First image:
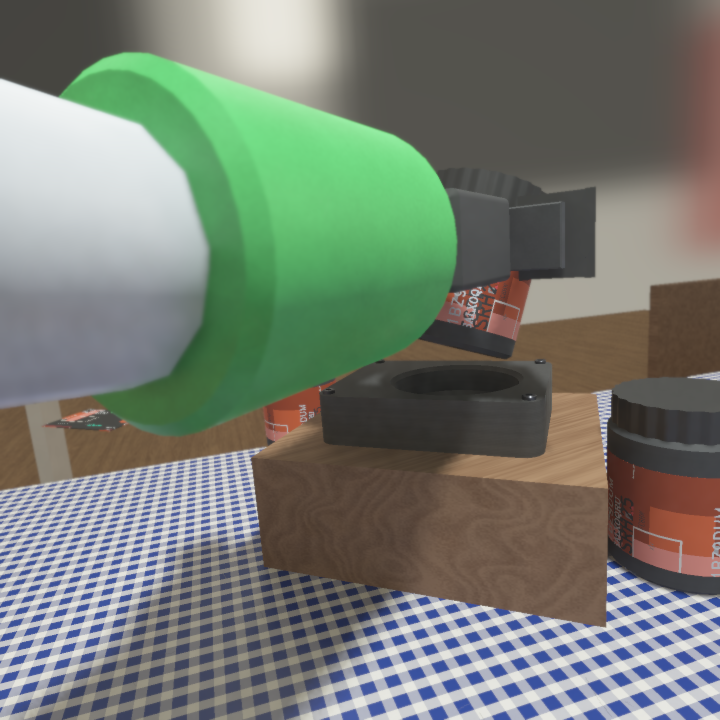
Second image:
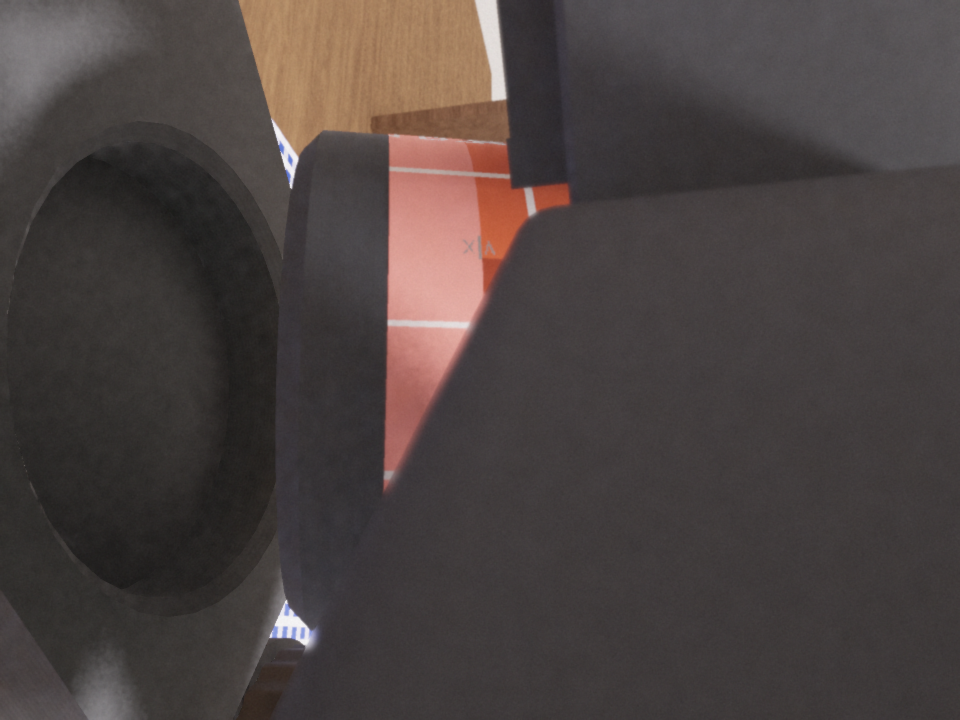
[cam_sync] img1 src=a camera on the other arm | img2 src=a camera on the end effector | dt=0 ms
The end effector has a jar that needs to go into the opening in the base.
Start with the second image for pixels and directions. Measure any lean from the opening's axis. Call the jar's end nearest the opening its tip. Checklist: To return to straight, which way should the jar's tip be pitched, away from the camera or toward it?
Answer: The tip should be pitched 19° away from the camera.
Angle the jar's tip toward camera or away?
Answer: away
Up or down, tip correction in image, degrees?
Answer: Down 5°
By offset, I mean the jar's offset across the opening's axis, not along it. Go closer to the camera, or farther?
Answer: Farther.
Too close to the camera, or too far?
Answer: Too close.
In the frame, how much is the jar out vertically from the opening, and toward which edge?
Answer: 2.1 mm, toward the bottom edge
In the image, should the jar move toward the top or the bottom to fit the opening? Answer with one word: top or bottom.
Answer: top
